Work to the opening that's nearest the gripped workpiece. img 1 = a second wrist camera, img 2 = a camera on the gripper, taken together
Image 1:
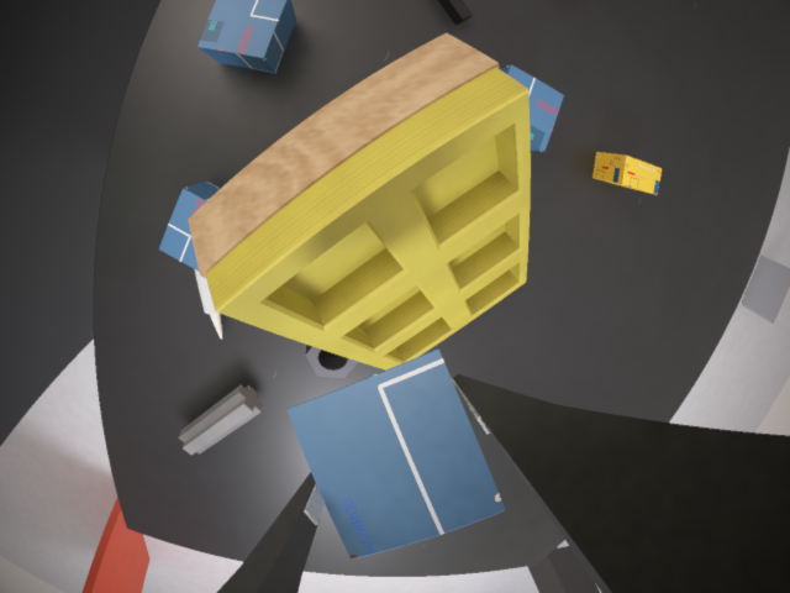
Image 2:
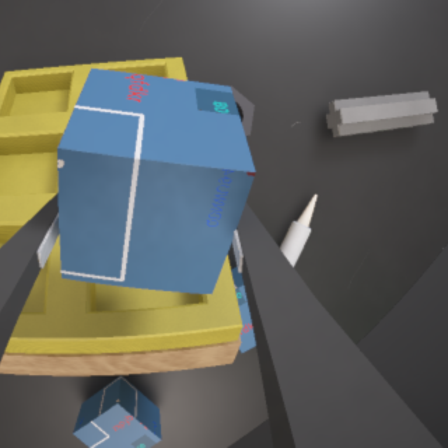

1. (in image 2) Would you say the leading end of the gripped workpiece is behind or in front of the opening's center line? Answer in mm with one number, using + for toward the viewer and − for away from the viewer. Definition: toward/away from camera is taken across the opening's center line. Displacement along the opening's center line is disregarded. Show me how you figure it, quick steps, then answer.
Image 2: leading end at (141, 235), opening at (142, 259)
Image 1: leading end at (375, 379), opening at (342, 285)
Let g be the gap along the axis, d the offset away from image 2's camera, and s the offset to the right in image 2
s ≈ 0.4 mm
In image 2 it looks 8.1 mm out along the axis: 0.51 g + 0.86 d = 8.1
In image 1 it looks 31.5 mm out along the axis: 0.86 g + 0.49 d + 0.14 s = 31.5
Solving: g = 47.1 mm, d = -18.5 mm
Answer: 18.5

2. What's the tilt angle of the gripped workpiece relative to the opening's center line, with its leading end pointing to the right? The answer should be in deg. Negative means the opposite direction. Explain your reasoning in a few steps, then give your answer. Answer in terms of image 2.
Leading end at (141, 235)
30 mm back along its center line: (152, 163)
If it were straight, that would be at (133, 174)
The difference has a component of 19.8 px to the right
At about 3.54 px/mm, that's 19.8 / 3.54 = 5.6 mm
Its rear end leans asin(5.6 / 30) = 11° that way, so its leading end points to the left
Answer: -11

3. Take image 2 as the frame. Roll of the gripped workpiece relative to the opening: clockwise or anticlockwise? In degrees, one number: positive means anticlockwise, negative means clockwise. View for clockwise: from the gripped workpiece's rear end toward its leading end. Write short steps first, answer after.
Across its leading end, its midline runs from (74, 226) to (207, 241)
Matched to the opening, that would run from (73, 231) to (206, 236)
So it's rolled about 6° clockwise
Answer: -6

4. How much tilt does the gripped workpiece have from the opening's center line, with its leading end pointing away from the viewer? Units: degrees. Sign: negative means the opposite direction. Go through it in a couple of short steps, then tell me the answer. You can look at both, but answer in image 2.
Leading end at (141, 235)
30 mm back along its center line: (152, 163)
If it were straight, that would be at (133, 174)
The difference has a component of 11.1 px away from the viewer
At about 2.57 px/mm, that's 11.1 / 2.57 = 4.3 mm
Its rear end leans asin(4.3 / 30) = 8° that way, so its leading end points toward the viewer
Answer: -8
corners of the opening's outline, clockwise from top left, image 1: (265, 301), (366, 224), (405, 272), (325, 328)
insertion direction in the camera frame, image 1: [-0.49, -0.77, 0.42]
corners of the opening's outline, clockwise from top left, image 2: (91, 220), (189, 212), (203, 301), (89, 310)
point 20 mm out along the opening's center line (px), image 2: (139, 234)
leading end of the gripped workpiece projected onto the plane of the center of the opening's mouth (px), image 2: (148, 295)
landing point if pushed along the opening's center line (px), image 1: (317, 271)
